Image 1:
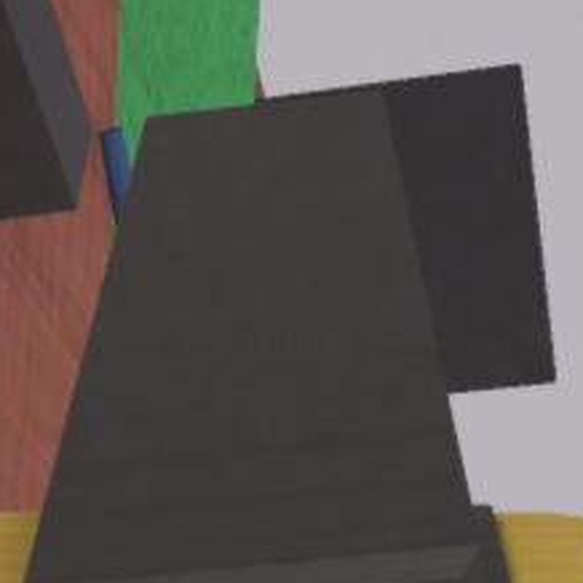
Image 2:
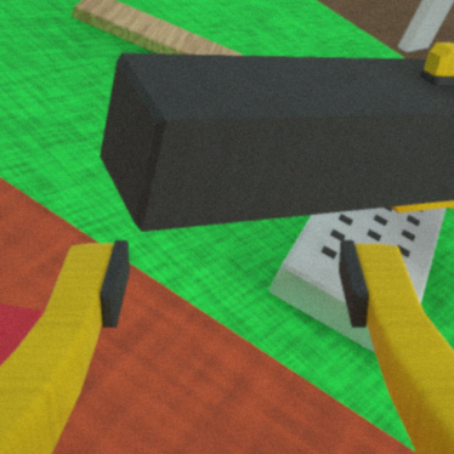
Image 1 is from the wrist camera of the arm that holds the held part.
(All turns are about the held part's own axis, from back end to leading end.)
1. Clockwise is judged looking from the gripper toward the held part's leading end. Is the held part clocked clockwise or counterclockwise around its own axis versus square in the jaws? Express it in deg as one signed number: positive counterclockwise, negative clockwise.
7
